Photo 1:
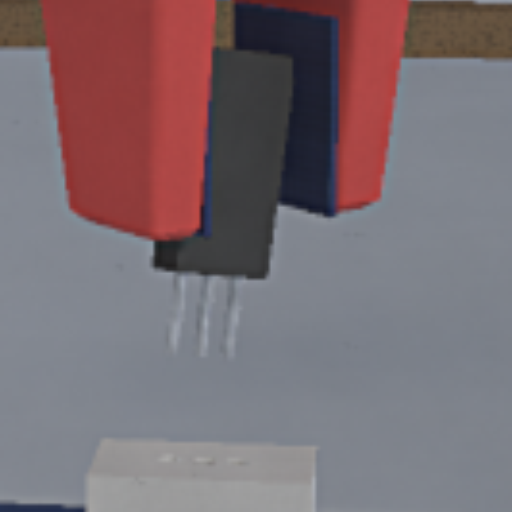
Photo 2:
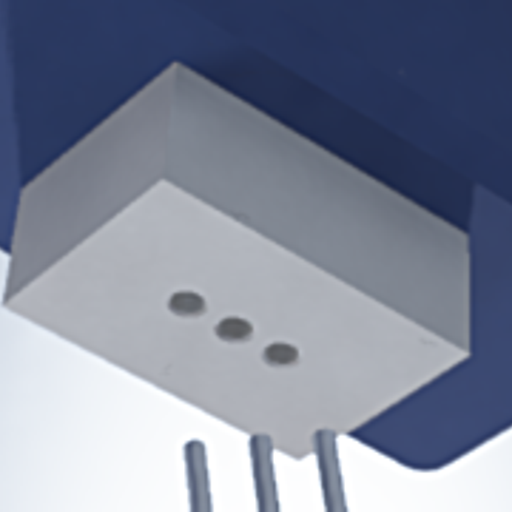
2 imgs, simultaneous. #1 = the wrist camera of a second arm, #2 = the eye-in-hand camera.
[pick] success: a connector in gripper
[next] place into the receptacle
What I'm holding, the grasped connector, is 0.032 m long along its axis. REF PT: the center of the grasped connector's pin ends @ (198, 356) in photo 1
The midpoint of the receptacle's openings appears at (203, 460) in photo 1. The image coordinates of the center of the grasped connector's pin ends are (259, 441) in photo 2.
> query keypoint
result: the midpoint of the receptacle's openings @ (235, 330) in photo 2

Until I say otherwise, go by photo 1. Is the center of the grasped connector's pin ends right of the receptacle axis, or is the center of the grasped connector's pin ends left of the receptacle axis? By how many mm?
0.7 mm left
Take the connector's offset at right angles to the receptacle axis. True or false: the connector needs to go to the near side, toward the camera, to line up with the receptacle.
True
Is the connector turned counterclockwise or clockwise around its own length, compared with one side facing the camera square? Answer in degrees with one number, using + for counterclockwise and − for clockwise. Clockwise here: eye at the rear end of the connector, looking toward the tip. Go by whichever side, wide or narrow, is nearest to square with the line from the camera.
+35
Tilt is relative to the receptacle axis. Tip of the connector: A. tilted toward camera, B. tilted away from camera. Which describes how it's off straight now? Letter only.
A
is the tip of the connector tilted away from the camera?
no
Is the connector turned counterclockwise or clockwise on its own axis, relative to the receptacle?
Counterclockwise
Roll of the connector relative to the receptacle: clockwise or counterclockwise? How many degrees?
38 degrees counterclockwise
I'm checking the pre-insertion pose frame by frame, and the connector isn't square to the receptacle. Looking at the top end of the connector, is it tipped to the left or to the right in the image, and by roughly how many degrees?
To the right, about 6°
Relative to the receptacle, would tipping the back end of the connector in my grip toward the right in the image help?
No
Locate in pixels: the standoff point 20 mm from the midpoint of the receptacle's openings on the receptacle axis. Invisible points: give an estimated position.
(207, 272)
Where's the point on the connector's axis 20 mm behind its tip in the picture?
(223, 166)
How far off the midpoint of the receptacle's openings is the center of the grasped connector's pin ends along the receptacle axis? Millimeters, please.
10.1 mm
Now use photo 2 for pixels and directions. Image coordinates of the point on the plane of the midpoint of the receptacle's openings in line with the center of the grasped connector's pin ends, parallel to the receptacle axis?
(269, 289)
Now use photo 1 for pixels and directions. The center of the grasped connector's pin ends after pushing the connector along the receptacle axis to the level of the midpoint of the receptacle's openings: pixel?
(196, 450)
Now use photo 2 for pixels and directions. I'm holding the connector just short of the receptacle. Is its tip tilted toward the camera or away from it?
Away from the camera.
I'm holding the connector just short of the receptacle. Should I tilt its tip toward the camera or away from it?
Toward the camera.
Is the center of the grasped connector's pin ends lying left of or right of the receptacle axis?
Right
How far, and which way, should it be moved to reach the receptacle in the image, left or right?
1.8 mm left
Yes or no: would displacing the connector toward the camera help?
No
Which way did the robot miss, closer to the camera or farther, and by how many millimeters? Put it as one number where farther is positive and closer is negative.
-4.1 mm
